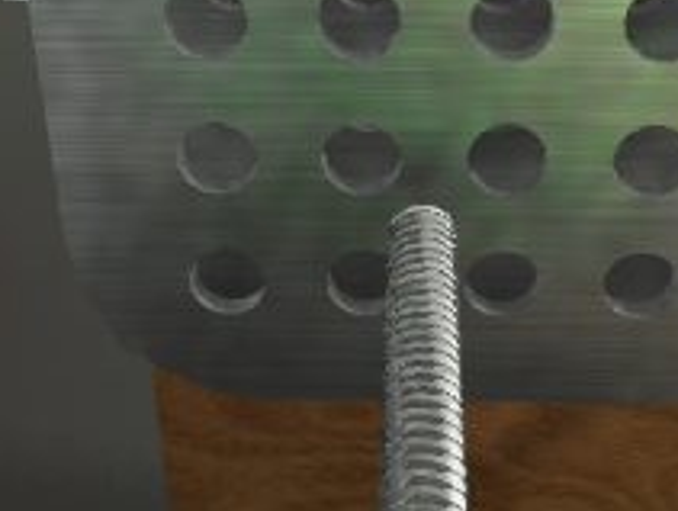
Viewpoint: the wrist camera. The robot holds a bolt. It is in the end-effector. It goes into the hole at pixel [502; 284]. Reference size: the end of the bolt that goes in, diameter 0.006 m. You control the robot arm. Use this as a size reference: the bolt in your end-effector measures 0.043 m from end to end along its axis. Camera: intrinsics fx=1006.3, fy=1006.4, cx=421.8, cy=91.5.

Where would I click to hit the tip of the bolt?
[422, 230]
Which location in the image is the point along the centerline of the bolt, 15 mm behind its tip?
[422, 356]
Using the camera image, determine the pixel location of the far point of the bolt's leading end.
[424, 255]
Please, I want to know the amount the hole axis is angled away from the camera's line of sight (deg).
33
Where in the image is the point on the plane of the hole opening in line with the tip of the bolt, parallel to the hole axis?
[423, 189]
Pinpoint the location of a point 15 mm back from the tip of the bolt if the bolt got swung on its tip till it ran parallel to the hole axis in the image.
[419, 332]
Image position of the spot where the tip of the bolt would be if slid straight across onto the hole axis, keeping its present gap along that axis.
[507, 330]
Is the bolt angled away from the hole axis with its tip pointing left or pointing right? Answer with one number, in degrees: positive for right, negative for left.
0
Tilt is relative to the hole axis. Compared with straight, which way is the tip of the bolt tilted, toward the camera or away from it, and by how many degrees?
Toward the camera, 9°
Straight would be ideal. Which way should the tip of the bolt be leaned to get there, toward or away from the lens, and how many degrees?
Away from the lens, 9°
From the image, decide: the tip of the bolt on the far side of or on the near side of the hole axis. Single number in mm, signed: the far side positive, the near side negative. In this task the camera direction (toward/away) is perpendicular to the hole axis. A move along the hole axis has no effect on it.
-11
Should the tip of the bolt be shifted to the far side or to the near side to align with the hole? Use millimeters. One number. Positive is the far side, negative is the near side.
11
